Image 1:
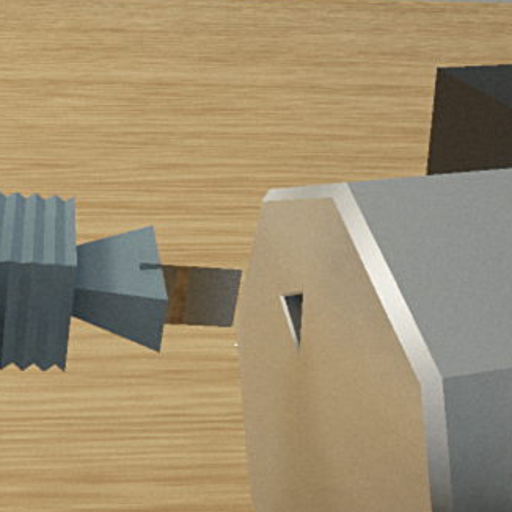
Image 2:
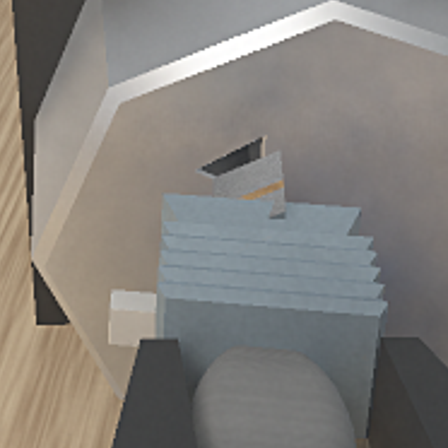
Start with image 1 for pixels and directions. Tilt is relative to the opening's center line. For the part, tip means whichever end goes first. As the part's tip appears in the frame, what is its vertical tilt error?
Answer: Tip tilted down
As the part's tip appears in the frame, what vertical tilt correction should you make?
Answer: Tip tilted up
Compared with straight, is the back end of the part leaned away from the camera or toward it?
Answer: Away from the camera
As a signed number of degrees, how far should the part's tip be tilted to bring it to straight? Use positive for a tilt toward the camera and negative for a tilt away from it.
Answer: -4°
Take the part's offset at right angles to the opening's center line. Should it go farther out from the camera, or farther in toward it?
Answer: Farther out from the camera, 3 mm.
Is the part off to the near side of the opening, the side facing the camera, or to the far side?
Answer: near
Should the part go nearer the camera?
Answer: No
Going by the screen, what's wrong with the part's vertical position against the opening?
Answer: It's high
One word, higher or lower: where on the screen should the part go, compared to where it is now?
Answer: lower
